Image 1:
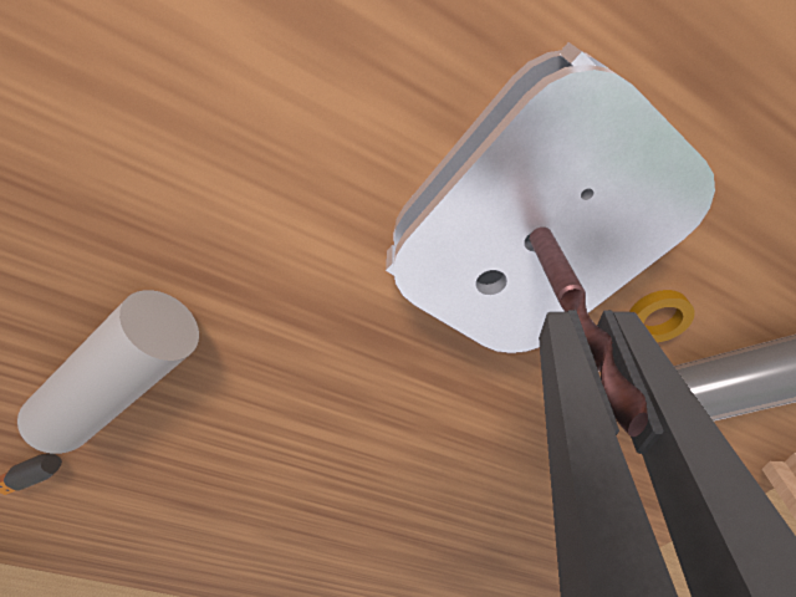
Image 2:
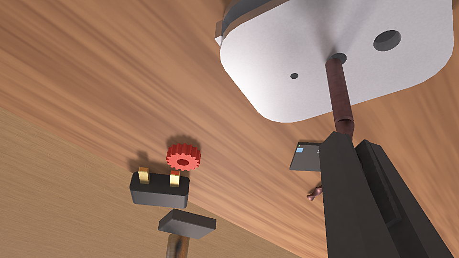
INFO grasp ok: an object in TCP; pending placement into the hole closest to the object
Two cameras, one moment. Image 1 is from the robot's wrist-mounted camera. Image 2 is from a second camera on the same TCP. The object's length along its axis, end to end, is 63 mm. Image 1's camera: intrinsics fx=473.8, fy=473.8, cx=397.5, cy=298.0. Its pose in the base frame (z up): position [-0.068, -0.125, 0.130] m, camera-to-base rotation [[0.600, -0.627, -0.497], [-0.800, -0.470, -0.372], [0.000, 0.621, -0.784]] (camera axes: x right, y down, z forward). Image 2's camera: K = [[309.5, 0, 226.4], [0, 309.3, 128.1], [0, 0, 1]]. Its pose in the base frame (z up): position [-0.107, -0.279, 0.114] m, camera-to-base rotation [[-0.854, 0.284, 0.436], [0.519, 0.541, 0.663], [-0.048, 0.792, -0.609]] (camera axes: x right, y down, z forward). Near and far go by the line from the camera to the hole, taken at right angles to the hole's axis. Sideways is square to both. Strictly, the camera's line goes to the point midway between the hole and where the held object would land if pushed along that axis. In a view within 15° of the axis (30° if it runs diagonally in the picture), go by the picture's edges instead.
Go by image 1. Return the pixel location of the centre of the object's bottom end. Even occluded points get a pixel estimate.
(540, 235)

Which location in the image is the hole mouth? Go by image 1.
(536, 241)

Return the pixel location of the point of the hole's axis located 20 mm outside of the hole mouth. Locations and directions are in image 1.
(555, 286)

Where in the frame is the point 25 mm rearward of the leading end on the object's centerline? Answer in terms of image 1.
(568, 289)

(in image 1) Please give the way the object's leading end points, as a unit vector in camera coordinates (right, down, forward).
[0.00, -0.58, 0.81]

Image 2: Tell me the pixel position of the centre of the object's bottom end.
(333, 63)

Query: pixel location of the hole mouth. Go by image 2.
(337, 59)

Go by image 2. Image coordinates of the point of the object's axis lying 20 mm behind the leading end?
(340, 103)

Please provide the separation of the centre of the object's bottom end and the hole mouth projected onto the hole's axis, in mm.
0

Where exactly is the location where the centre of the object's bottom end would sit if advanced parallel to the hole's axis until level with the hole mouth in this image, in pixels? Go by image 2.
(333, 62)

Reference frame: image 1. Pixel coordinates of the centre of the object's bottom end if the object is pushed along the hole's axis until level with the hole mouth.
(540, 235)

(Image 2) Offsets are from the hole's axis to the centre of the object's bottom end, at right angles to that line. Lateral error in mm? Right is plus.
-2 mm

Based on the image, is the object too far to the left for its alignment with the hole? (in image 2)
Yes

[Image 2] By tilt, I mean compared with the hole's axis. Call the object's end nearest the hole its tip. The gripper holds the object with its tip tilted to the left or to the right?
The tip is tilted to the right.

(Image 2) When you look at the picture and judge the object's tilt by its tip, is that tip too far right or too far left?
The tip is too far right.

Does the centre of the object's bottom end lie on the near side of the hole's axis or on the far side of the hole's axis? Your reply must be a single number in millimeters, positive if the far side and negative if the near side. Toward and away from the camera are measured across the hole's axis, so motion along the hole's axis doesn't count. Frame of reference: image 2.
1

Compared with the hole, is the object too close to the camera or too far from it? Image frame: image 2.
Too far
